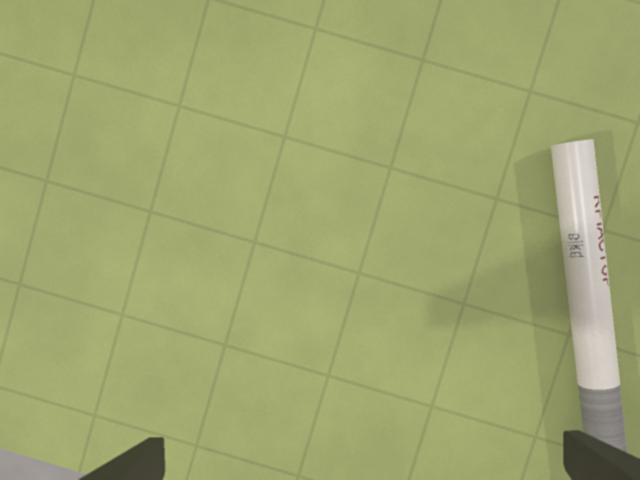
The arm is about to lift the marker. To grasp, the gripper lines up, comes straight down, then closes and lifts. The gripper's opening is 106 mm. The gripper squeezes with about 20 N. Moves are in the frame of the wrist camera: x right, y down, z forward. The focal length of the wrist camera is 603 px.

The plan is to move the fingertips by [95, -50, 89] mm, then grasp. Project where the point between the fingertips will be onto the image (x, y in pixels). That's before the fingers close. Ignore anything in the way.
[576, 256]

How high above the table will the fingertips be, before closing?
6 mm

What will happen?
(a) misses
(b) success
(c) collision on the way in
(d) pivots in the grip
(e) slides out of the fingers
b

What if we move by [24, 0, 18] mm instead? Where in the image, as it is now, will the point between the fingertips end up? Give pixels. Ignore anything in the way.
[438, 430]
